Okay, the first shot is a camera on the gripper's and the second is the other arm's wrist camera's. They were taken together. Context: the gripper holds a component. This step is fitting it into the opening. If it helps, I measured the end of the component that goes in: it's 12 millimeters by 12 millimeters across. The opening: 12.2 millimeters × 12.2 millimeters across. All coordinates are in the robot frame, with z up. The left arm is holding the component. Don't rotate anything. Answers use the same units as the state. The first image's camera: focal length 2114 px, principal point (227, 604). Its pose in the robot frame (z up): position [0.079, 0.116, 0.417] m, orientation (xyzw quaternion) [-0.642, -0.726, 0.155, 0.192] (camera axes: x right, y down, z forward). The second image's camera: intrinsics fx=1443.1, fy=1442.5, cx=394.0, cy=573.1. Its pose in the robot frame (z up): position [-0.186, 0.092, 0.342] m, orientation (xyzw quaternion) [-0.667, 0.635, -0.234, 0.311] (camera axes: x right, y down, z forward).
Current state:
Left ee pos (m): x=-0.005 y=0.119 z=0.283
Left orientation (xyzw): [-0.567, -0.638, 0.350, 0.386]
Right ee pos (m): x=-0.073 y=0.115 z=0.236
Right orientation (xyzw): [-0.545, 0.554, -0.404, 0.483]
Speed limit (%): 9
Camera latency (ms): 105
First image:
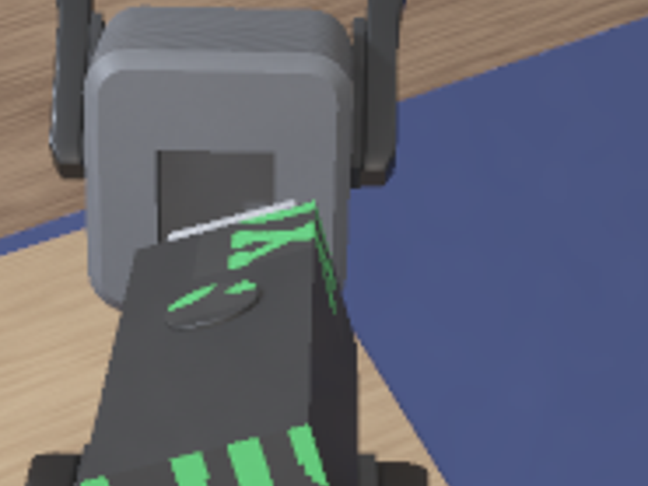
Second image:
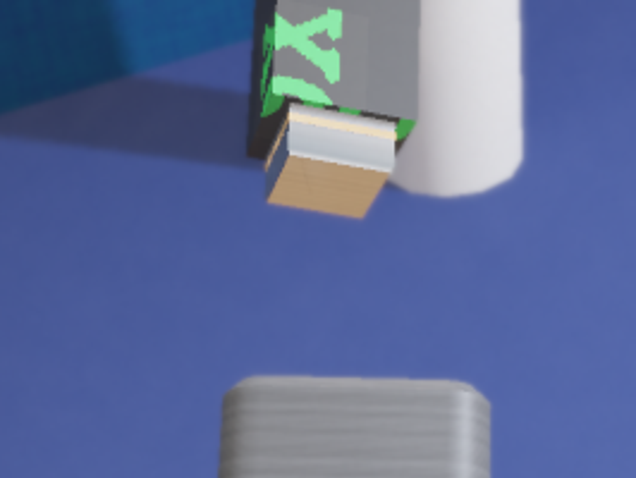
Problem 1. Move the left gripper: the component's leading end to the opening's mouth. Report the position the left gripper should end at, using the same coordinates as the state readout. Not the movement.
x=-0.026 y=0.115 z=0.266
